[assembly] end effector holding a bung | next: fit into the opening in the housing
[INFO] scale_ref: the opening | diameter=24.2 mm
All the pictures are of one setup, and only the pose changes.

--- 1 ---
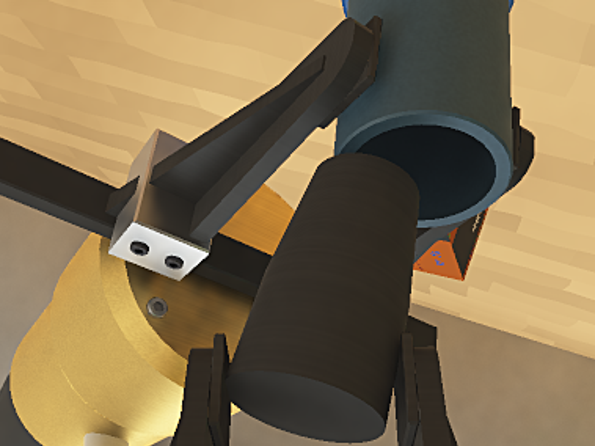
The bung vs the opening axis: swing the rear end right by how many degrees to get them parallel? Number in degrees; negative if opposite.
9.7
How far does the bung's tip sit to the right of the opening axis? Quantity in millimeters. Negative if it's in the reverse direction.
-8.9
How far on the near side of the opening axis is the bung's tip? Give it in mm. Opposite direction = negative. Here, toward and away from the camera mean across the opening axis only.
-1.5
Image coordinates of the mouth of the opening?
[420, 176]

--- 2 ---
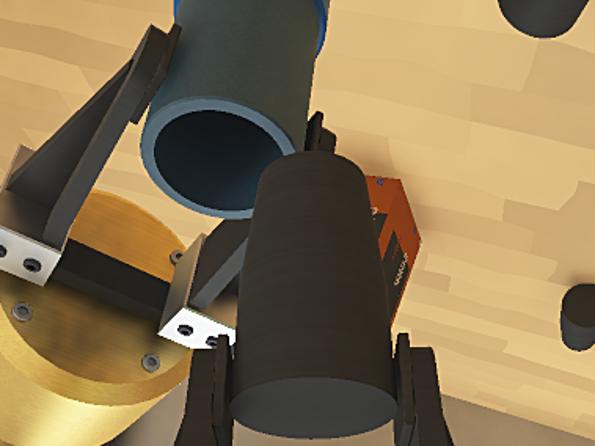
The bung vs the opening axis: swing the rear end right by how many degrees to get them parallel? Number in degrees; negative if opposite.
-6.1
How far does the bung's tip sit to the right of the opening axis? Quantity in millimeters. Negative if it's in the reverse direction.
16.5
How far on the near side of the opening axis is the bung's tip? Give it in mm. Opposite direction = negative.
8.0
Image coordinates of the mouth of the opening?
[220, 164]

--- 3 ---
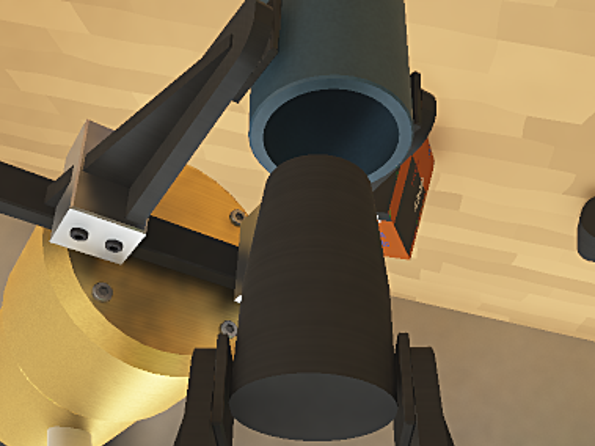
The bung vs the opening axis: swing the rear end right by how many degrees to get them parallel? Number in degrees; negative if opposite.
1.4
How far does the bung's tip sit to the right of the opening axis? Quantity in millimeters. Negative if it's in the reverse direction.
-2.3
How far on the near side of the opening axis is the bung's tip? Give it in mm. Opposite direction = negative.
1.4
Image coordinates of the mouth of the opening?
[330, 140]

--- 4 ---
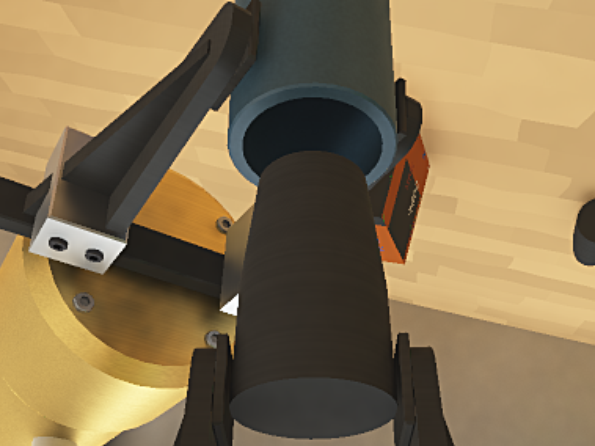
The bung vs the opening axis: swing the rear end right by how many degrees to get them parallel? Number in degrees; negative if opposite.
0.0
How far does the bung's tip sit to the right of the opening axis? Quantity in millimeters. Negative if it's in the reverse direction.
0.0
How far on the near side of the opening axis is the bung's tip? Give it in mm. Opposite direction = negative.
0.0
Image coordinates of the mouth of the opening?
[312, 149]

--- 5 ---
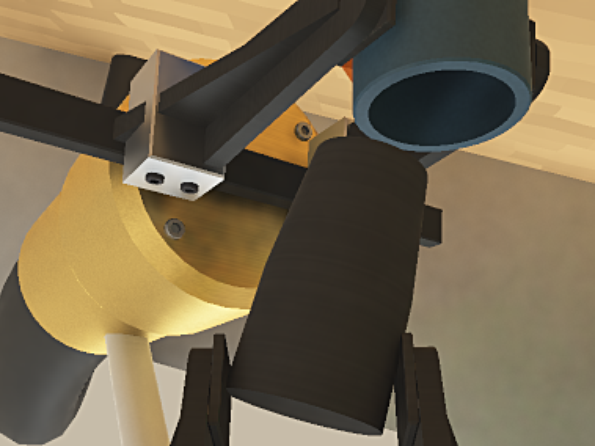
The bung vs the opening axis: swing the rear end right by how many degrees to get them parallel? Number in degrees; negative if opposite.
15.1
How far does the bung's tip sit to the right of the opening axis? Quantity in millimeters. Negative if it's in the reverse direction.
-11.3
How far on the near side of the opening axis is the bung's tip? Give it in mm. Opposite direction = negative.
6.6
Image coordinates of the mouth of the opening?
[440, 111]
